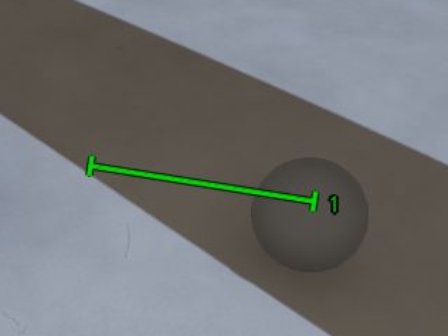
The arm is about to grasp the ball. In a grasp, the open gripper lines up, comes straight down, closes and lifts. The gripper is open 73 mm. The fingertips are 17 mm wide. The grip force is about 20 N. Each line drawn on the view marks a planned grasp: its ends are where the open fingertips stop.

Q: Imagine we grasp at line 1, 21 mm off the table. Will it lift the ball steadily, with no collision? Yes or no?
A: No
